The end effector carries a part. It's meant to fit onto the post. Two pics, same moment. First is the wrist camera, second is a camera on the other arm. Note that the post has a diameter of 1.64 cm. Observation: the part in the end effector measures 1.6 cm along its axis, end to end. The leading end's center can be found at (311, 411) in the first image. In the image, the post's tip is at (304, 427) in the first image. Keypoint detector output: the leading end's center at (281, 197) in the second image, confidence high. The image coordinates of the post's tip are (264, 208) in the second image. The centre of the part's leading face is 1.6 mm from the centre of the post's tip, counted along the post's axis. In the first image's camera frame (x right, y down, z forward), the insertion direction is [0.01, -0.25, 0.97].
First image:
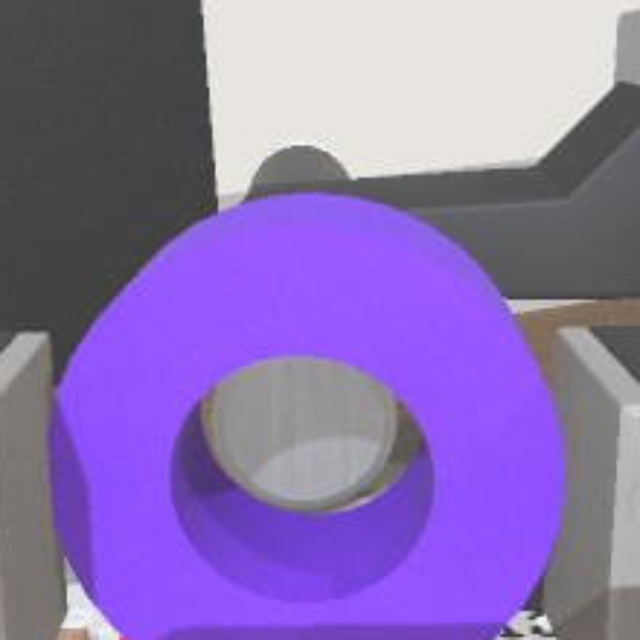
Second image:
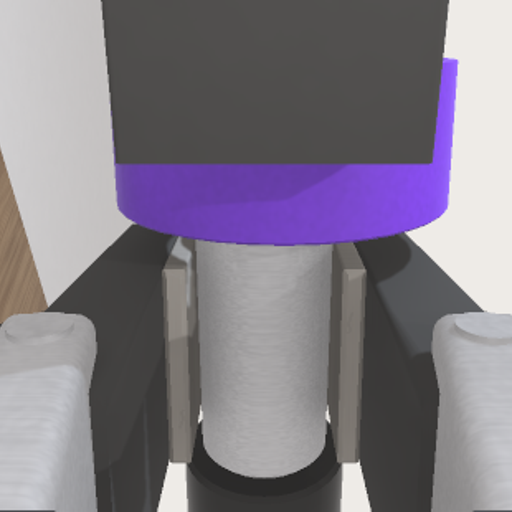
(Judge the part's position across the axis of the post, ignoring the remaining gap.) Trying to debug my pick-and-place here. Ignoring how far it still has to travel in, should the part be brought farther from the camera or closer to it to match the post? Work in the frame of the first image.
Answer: Farther
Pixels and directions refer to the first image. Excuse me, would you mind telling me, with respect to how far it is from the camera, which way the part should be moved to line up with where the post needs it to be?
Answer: Farther from the camera
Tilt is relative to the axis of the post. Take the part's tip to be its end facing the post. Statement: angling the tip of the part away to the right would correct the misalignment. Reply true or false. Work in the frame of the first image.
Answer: false
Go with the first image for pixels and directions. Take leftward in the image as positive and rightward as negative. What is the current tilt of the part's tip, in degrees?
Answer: -4°
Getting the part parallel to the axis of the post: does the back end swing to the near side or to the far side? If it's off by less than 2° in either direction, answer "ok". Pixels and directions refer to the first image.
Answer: ok
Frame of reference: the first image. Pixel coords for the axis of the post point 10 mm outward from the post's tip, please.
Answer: (304, 470)
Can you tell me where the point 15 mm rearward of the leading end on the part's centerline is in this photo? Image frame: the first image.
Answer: (301, 479)
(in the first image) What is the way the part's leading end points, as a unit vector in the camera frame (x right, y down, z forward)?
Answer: [0.07, -0.26, 0.96]
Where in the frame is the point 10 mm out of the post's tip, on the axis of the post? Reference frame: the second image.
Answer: (264, 124)
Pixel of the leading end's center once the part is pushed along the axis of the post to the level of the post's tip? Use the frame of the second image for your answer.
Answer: (281, 210)
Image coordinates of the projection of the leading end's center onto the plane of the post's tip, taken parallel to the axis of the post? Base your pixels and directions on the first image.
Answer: (311, 405)
